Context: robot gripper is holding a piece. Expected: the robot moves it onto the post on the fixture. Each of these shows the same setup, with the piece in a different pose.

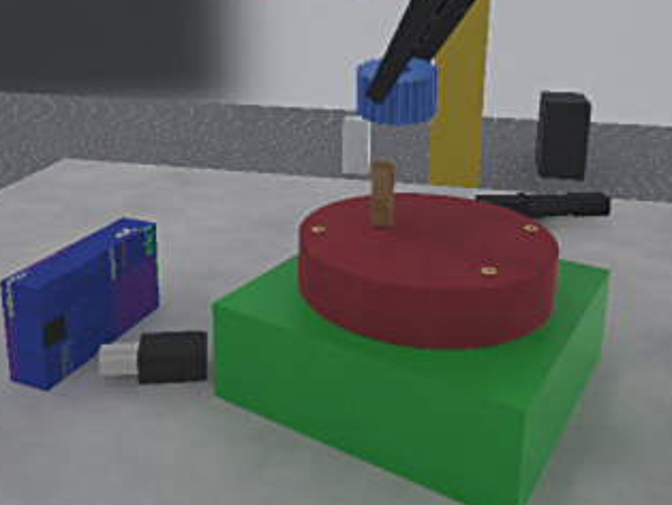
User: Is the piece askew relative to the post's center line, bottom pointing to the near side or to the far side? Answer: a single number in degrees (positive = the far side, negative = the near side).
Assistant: 11
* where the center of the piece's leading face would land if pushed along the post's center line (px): (393, 160)
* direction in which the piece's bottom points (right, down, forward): [0.04, 0.91, 0.42]

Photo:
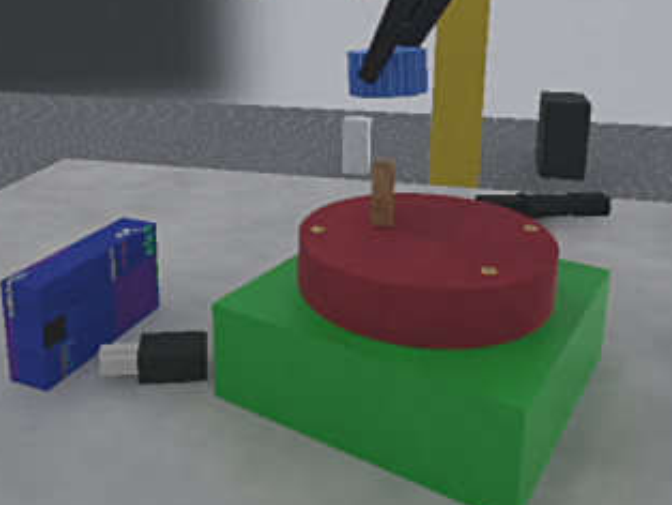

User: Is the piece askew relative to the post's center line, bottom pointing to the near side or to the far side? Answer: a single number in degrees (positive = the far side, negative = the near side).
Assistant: -3
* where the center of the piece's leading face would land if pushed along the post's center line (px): (385, 157)
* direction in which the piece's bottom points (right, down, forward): [0.06, 0.98, 0.19]

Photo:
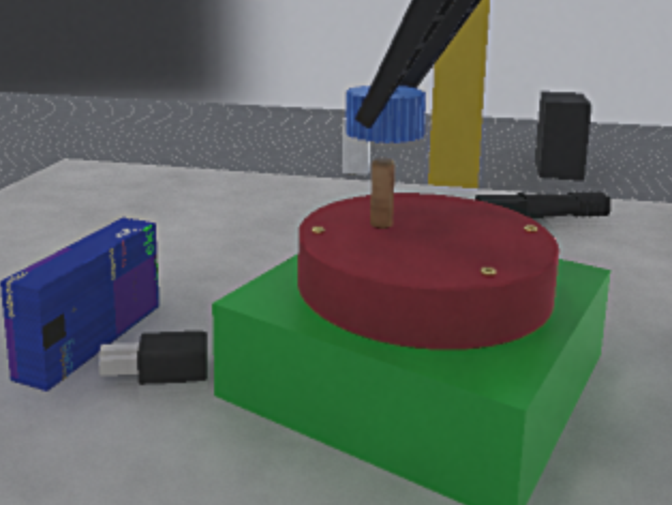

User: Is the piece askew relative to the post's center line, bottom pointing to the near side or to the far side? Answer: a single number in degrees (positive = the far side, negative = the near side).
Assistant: 0
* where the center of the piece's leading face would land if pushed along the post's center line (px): (383, 159)
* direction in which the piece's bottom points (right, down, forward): [0.00, 0.97, 0.24]

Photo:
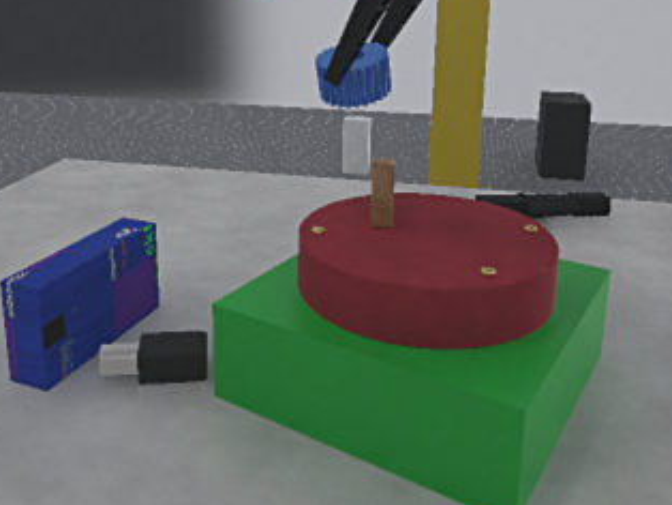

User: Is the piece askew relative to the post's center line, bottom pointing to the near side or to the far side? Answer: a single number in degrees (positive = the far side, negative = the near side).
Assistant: 17
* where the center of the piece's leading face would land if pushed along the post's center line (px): (354, 141)
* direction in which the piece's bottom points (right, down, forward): [0.16, 0.86, 0.49]

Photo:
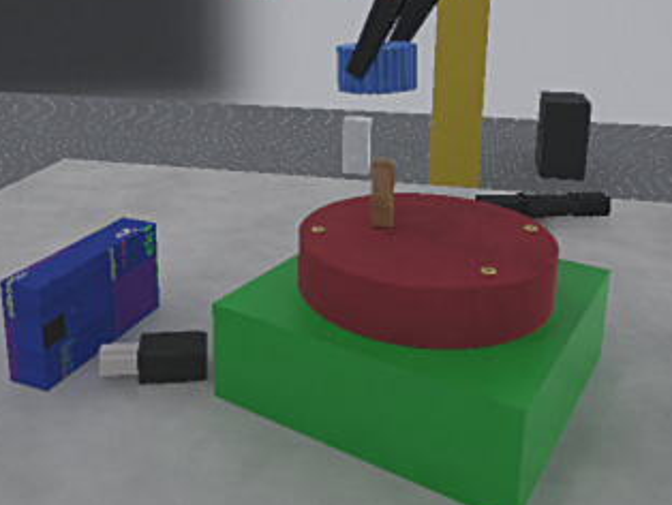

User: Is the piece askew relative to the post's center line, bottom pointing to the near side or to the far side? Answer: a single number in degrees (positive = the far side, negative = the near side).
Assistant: -1
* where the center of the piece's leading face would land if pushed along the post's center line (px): (375, 158)
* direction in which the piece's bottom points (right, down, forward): [0.05, 0.97, 0.22]

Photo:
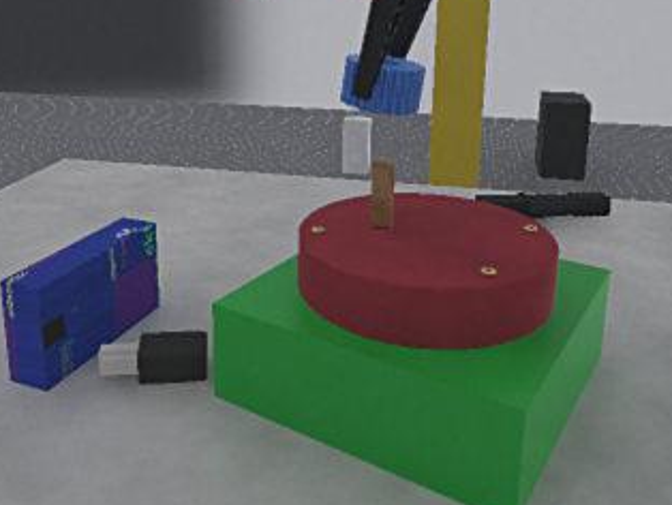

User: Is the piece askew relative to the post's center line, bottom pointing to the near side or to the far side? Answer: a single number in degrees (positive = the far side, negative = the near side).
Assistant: 3
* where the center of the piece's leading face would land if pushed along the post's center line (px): (377, 158)
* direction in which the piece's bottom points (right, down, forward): [-0.12, 0.95, 0.29]

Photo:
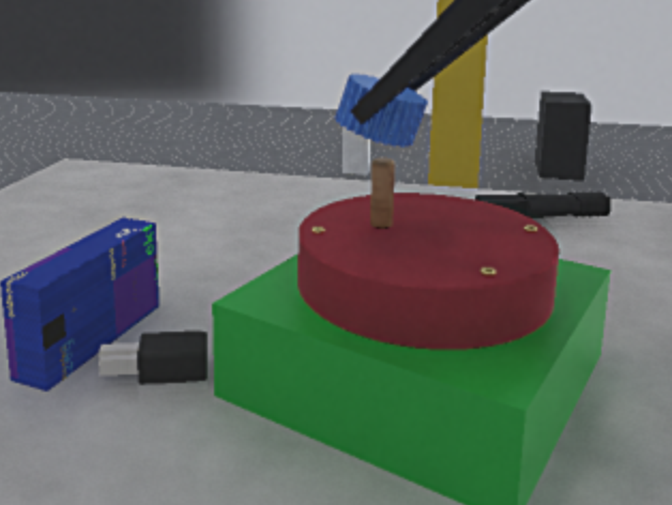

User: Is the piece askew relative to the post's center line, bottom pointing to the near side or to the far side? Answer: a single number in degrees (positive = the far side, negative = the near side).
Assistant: 2
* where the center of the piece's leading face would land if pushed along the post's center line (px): (372, 168)
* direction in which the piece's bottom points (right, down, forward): [-0.29, 0.91, 0.29]
